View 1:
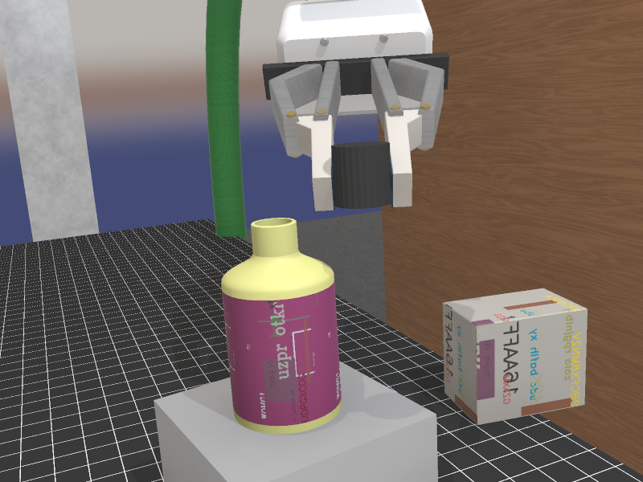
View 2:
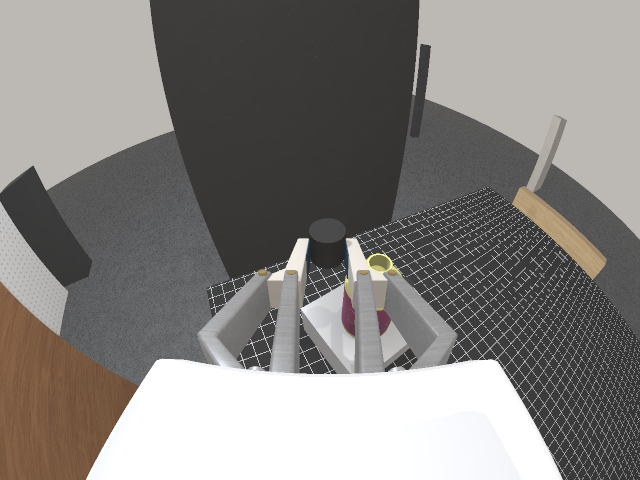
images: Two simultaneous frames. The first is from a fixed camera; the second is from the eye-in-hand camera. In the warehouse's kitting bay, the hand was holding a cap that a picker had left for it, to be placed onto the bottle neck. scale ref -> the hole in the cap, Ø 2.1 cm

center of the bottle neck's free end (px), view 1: (273, 222)
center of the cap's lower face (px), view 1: (363, 203)
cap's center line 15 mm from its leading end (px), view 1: (361, 169)
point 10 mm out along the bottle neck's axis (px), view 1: (271, 199)
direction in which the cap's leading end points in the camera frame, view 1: [0.06, 0.97, 0.22]
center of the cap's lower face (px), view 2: (327, 256)
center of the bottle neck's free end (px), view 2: (379, 263)
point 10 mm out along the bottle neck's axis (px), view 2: (382, 254)
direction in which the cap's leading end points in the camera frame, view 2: [0.02, 0.71, 0.70]
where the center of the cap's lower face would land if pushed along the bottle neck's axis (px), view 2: (327, 261)
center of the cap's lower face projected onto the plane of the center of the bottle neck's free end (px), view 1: (363, 218)
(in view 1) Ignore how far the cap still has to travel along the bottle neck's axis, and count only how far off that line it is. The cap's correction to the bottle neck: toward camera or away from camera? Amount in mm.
Away from camera, 4.2 mm.
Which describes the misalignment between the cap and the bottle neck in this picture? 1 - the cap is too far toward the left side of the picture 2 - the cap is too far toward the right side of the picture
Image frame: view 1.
2
